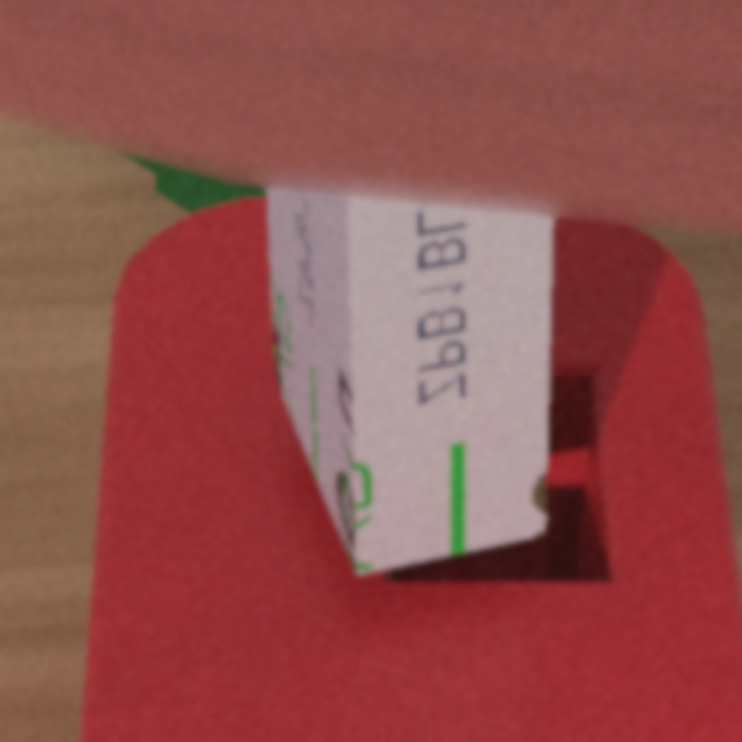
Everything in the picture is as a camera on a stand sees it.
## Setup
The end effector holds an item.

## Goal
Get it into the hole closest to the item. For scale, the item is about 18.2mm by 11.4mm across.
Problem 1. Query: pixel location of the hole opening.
(497, 468)
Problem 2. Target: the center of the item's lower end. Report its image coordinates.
(407, 461)
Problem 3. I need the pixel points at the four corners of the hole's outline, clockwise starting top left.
(388, 366), (593, 368), (612, 576), (393, 576)
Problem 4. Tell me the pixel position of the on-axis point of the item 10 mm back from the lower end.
(406, 334)
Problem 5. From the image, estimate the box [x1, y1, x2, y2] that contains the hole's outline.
[388, 366, 612, 576]
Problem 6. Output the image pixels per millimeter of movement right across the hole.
16.4
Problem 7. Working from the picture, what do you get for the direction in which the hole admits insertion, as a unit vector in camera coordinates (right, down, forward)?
[-0.12, 0.78, 0.61]
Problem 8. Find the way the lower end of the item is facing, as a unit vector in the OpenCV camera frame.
[-0.09, 0.76, 0.65]
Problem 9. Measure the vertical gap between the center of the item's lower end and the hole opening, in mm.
2.6
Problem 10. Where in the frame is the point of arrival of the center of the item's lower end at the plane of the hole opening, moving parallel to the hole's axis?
(406, 494)
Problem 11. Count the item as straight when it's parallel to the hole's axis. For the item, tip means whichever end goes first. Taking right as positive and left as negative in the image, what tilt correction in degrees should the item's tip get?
-2°
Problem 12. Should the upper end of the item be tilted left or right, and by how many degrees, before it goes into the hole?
Right, 2 degrees
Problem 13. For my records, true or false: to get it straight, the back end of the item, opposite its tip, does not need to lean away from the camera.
False
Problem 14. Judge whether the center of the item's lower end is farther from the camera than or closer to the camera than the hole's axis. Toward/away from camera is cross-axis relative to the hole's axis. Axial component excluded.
Closer
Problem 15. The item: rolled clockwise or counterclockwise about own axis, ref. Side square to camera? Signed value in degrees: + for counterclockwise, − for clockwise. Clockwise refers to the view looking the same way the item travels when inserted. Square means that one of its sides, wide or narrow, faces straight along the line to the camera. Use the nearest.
16
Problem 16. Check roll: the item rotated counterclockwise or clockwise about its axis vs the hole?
Counterclockwise
